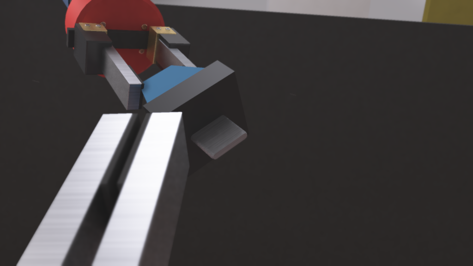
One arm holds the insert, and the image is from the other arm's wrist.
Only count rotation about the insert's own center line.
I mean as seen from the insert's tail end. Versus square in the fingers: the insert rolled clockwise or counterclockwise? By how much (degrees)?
clockwise, 27.6 deg
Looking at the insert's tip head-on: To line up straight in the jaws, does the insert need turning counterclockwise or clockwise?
clockwise
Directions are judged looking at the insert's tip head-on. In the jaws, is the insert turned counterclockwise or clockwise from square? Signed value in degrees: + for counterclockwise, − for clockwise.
27.6
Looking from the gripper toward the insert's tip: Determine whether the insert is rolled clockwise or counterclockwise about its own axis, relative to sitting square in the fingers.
clockwise
